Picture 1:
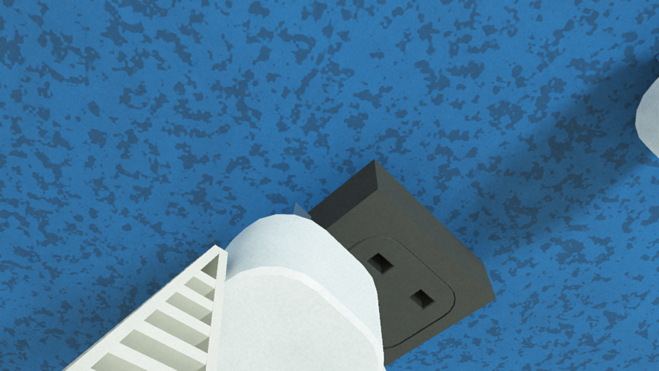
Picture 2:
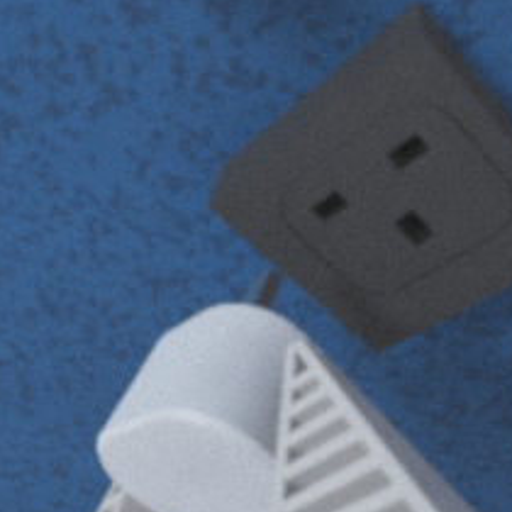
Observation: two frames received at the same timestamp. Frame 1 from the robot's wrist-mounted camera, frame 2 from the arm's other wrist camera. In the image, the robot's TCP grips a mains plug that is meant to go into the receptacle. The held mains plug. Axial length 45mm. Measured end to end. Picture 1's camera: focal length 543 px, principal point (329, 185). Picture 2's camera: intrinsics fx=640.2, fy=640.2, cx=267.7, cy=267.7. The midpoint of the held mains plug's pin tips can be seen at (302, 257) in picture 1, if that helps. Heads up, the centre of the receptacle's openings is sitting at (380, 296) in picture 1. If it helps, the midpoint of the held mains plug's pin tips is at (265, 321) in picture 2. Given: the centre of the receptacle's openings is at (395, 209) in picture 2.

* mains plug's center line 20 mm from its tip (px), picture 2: (236, 383)
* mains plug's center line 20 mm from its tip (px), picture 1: (297, 294)
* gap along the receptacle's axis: 14 mm
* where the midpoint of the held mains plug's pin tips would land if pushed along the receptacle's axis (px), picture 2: (273, 283)
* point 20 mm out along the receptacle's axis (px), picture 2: (396, 265)
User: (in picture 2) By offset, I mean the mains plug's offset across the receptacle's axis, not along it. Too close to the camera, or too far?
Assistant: Too far.
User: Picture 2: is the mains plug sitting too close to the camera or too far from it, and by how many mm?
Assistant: too far from the camera, 26 mm
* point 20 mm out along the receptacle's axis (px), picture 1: (384, 341)
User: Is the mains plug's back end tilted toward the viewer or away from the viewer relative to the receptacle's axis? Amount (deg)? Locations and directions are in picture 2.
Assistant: 1.2° away
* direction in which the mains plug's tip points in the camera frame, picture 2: [0.32, -0.63, 0.71]
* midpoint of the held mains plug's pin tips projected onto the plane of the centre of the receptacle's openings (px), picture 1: (304, 230)
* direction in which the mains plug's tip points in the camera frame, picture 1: [0.02, -0.35, 0.93]
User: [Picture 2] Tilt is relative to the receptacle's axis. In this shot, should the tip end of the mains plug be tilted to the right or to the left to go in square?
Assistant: It should be tilted to the left.
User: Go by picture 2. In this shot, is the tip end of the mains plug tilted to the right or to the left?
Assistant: It's tilted to the right.
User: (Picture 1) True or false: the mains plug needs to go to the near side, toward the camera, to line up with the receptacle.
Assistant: False
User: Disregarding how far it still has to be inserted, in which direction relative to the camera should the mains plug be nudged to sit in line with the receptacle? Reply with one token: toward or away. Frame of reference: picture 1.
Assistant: away
